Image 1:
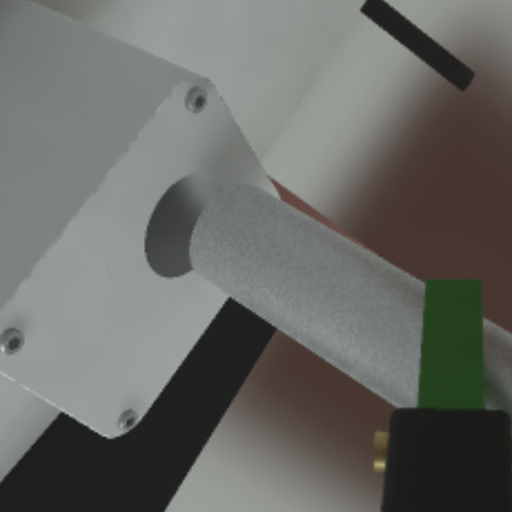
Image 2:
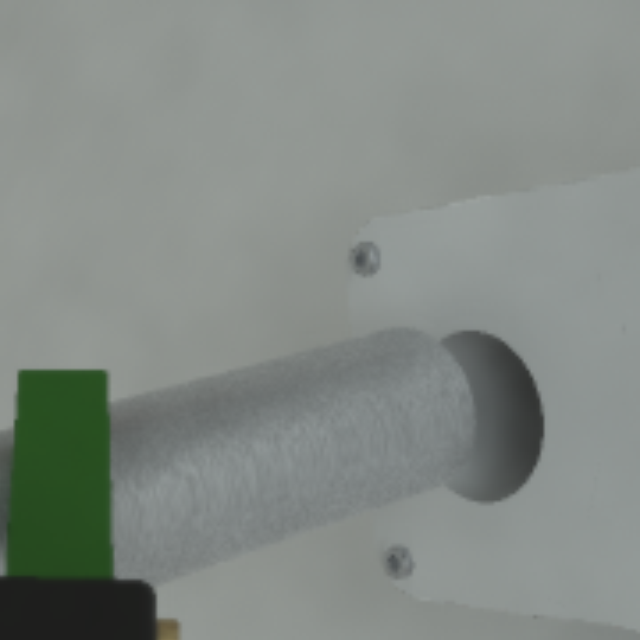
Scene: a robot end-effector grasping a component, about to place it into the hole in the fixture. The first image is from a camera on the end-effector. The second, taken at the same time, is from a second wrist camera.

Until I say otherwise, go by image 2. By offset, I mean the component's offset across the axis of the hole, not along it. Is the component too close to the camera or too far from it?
Too far
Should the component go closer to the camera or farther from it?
Closer
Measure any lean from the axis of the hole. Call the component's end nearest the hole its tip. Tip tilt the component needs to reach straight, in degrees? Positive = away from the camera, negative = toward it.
-5°
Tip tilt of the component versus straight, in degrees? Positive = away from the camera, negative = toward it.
+5°
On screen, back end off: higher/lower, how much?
Lower, 4°
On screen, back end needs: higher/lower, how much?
Higher, 4°
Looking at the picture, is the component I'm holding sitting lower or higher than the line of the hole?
higher
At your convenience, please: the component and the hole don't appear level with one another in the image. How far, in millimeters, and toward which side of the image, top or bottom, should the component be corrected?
Toward the bottom, 2.8 mm
